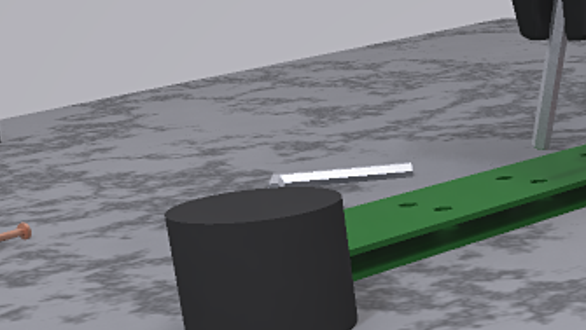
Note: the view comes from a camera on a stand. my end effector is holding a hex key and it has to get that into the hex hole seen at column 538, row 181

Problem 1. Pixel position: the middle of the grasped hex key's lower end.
[540, 147]
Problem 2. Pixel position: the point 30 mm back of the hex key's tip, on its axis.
[556, 43]
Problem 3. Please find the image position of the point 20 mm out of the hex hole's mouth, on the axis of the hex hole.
[533, 111]
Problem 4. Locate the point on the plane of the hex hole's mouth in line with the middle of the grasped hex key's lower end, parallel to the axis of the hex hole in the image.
[543, 185]
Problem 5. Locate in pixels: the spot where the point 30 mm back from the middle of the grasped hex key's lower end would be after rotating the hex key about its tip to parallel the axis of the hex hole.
[531, 38]
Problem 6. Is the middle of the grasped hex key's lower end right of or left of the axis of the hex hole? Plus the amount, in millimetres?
Right, 1.3 mm
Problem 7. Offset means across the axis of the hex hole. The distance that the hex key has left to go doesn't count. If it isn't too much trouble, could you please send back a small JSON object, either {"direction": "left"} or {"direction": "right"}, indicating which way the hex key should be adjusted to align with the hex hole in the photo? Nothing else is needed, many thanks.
{"direction": "left"}
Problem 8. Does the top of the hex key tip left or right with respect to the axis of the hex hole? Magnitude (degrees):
Right, 13°
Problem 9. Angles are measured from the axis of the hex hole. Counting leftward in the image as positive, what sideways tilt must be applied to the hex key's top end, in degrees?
13°
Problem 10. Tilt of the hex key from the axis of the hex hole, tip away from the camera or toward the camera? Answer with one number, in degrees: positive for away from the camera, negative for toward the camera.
12
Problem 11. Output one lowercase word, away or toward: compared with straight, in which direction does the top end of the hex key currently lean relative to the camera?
toward
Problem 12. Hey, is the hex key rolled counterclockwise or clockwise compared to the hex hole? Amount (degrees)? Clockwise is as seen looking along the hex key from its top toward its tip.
Can't tell exactly from this view: somewhere between 13° clockwise and 32° counterclockwise. I'd look again from closer, or from another side.
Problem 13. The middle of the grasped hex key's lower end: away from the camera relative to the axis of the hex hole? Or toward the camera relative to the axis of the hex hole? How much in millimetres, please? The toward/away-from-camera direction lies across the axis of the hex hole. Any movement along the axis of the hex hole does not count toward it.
Unclear from this view: somewhere between 10.0 mm toward and 2.0 mm away. A closer look or another angle would help.
